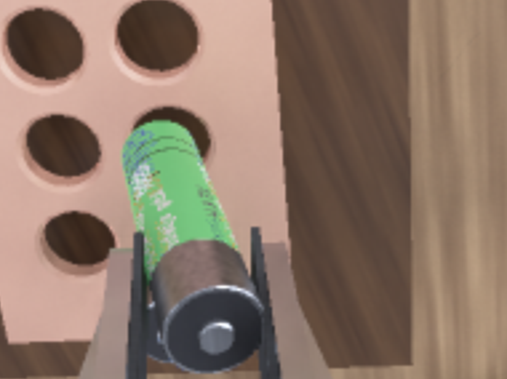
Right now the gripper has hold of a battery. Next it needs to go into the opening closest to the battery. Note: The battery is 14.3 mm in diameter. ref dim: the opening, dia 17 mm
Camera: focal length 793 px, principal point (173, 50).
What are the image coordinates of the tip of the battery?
(158, 154)

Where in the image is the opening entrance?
(169, 146)

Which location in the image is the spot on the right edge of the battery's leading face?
(194, 156)

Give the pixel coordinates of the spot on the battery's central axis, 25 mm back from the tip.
(181, 227)

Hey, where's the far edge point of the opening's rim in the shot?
(162, 181)

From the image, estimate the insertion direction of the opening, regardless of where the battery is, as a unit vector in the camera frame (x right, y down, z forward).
[0.08, -0.35, 0.93]

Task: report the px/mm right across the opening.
4.8

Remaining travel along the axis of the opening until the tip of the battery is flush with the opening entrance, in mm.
13 mm

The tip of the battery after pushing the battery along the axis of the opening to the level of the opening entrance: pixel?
(164, 123)

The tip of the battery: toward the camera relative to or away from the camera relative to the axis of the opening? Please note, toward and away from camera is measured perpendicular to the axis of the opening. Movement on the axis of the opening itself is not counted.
toward

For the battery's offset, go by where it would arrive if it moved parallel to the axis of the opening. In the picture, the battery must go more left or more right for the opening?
More right

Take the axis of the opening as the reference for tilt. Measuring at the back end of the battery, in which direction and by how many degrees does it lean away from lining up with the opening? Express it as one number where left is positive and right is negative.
-14°

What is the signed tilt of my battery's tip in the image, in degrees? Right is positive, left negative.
-14°
